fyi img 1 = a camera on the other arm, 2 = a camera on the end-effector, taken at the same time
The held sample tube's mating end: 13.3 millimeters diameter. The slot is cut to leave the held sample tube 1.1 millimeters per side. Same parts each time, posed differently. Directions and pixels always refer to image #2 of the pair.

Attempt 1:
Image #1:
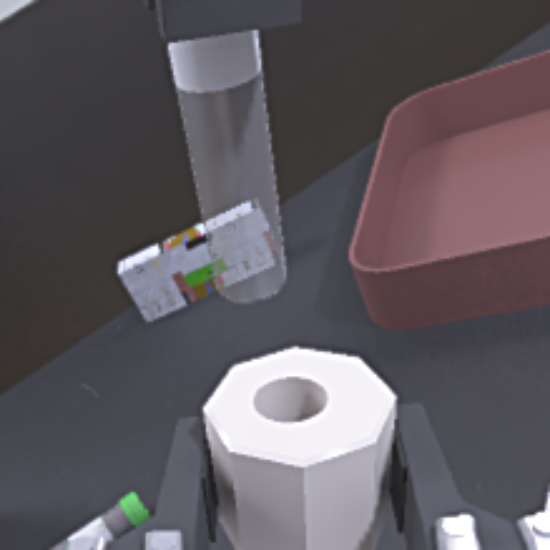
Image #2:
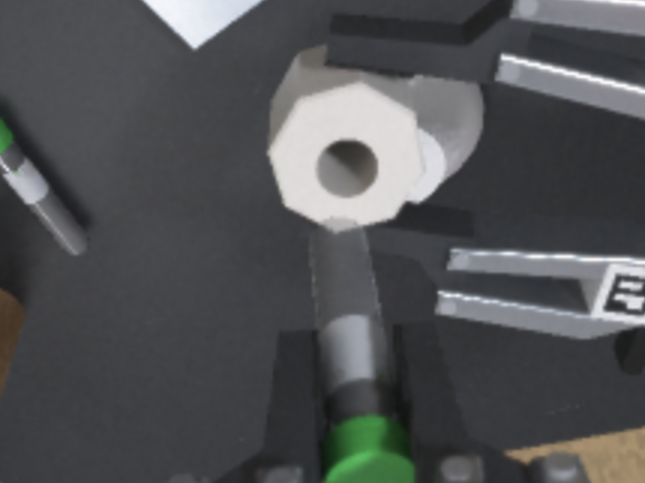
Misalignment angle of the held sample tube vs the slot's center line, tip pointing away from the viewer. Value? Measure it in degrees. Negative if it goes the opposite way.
-4
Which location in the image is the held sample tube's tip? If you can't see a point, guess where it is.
(337, 239)
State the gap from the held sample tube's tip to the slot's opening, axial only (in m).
0.0256 m

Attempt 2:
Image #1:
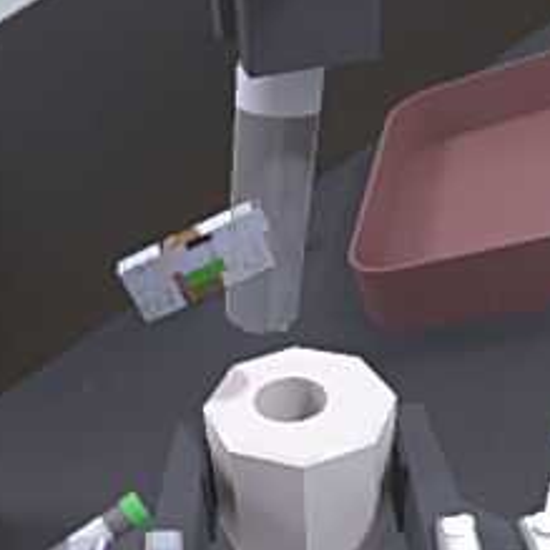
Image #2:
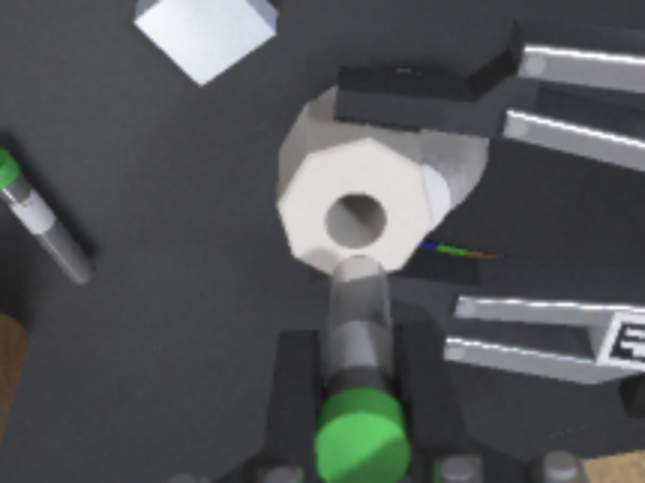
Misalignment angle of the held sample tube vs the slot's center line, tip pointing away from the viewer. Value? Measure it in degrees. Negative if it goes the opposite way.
9
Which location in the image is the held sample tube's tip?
(359, 279)
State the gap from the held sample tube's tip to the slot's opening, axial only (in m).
0.0201 m

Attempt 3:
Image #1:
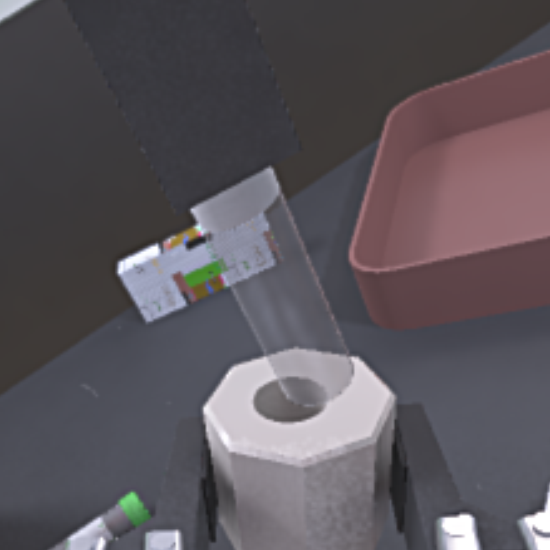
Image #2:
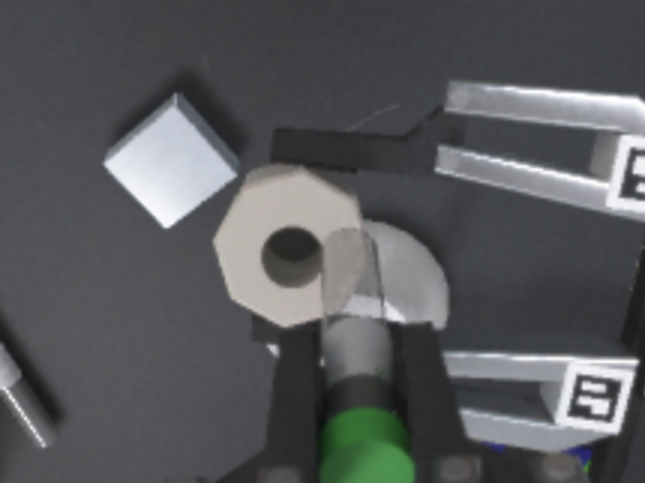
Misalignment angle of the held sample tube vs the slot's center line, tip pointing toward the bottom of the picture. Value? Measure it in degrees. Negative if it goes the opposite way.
-19
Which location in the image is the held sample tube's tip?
(348, 251)
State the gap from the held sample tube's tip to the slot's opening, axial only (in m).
0.0129 m

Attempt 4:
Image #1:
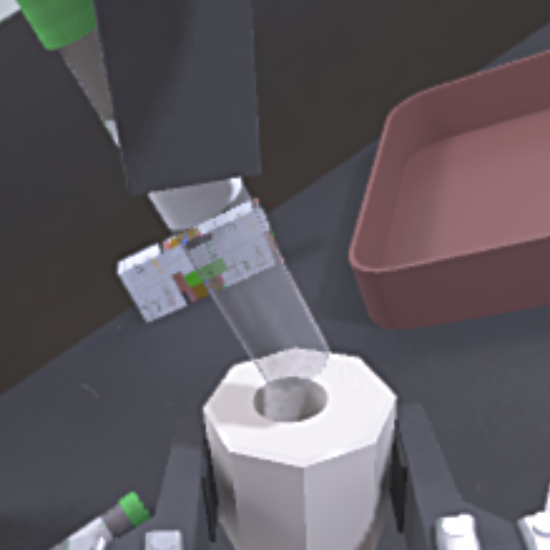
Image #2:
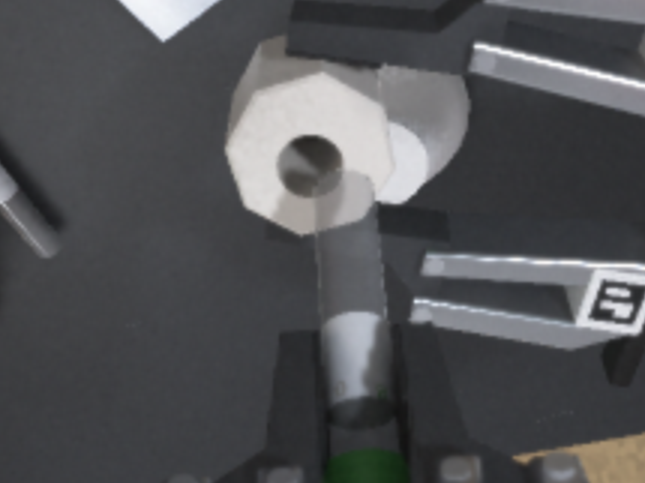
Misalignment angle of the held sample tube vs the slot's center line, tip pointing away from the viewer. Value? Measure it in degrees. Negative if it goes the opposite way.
-22
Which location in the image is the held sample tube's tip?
(343, 188)
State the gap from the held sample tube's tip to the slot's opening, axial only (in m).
0.0128 m

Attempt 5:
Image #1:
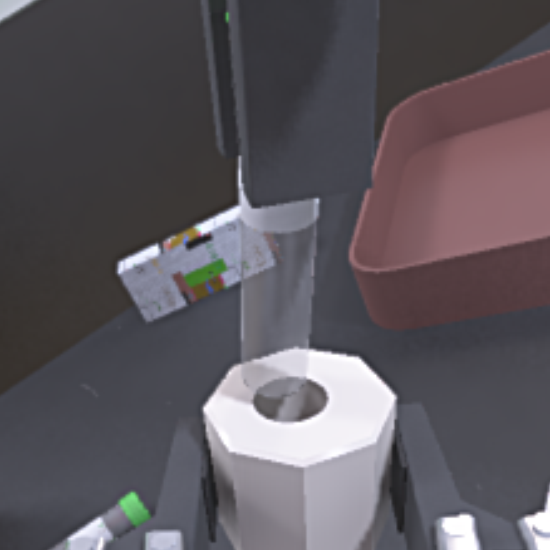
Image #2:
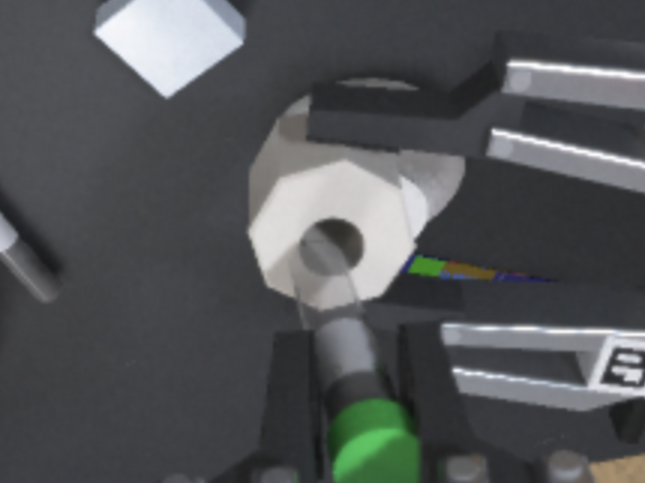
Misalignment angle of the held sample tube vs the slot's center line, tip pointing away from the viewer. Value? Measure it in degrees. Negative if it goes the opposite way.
3
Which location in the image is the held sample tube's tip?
(316, 264)
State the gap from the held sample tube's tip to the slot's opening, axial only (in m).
0.0030 m

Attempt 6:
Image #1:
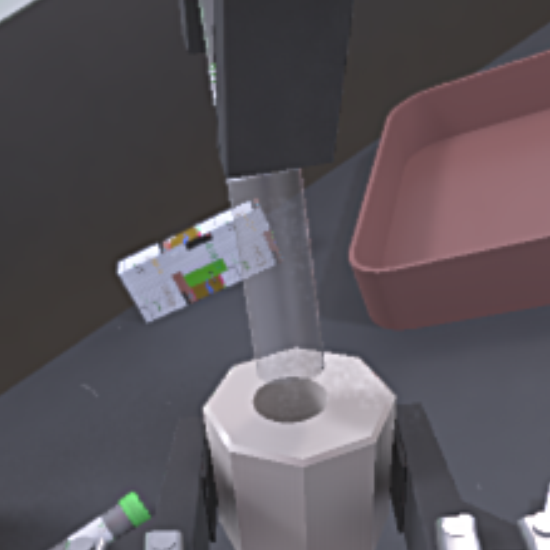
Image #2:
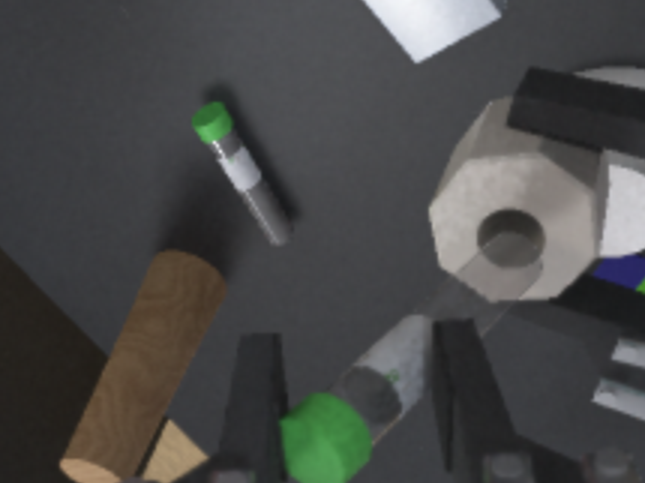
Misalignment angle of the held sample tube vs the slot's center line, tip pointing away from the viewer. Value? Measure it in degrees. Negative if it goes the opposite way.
-4
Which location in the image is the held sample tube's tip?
(516, 257)
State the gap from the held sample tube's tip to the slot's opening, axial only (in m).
0.0078 m
